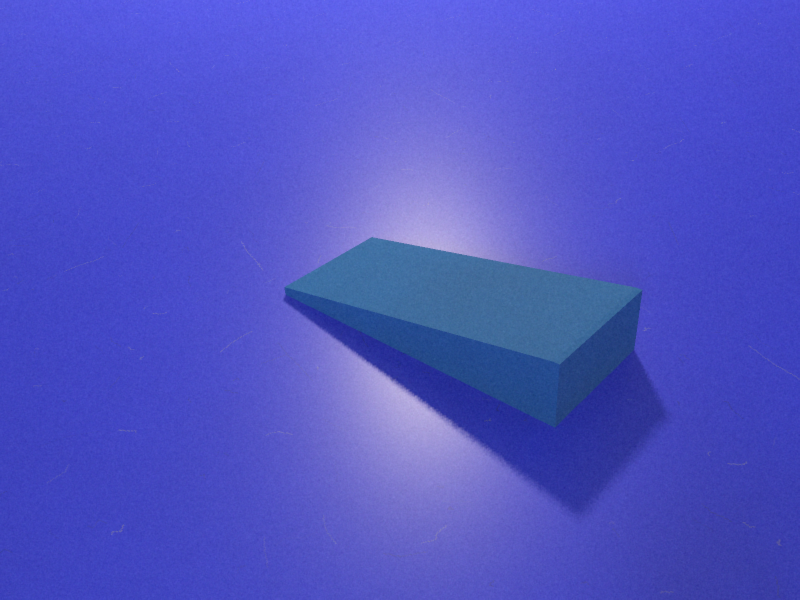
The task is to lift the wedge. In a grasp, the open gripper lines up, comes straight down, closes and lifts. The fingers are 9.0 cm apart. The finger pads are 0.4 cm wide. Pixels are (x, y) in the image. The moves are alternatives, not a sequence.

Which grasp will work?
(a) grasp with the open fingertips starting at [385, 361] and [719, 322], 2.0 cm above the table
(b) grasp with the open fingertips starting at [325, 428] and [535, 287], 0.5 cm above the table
(b)

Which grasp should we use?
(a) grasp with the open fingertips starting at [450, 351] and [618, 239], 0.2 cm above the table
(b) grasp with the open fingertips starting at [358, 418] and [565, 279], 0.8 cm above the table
(b)

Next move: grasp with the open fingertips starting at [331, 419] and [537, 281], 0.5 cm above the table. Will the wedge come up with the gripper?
Yes.

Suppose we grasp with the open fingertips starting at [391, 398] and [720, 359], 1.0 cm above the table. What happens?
It slips out as the fingers close.

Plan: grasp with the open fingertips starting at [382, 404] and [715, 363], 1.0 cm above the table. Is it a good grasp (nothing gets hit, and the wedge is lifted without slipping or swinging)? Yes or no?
No

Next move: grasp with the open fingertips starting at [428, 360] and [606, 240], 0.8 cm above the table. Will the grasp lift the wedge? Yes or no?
Yes

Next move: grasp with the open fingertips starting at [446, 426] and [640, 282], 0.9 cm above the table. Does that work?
Yes.

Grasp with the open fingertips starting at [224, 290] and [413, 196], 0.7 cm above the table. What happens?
The fingers miss it, and close on air.

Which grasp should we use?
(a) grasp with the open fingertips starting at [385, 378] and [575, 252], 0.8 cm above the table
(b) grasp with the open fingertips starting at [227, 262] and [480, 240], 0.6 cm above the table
(a)
